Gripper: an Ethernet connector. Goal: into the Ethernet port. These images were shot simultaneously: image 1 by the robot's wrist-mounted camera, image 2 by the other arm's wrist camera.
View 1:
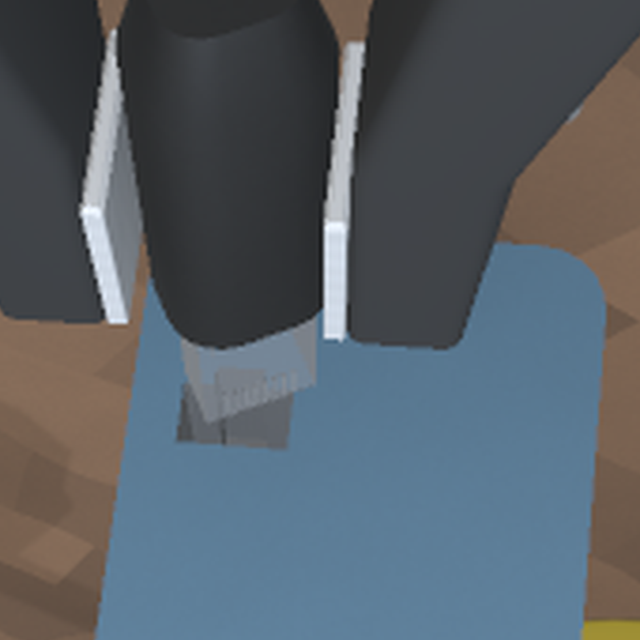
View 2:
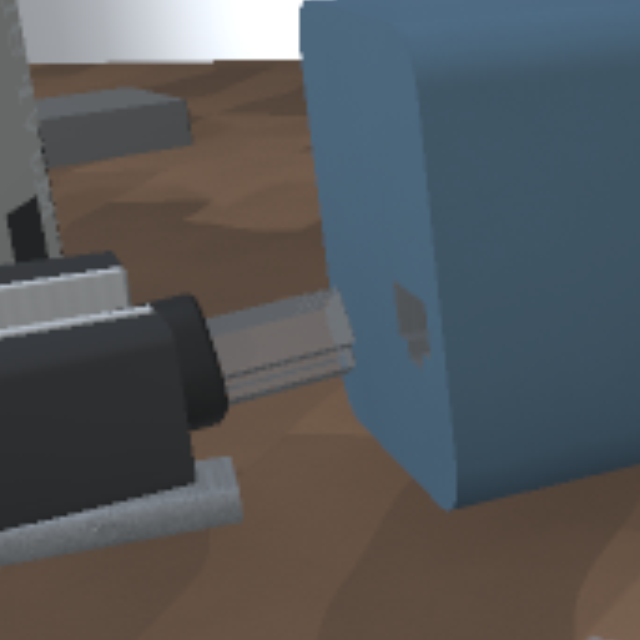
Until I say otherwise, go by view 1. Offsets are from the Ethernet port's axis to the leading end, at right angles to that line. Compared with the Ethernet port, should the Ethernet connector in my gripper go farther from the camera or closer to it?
It should go farther from the camera.

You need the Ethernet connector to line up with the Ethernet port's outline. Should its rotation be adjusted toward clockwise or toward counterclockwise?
It should be adjusted toward clockwise.

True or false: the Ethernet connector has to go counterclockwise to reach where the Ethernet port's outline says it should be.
False.

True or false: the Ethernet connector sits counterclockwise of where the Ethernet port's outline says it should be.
True.

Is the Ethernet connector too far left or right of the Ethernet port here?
right

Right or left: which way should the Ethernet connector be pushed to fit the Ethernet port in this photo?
It should be pushed to the left.

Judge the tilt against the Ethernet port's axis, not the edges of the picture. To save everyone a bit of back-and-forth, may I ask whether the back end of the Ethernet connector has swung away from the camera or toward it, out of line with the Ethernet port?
Away
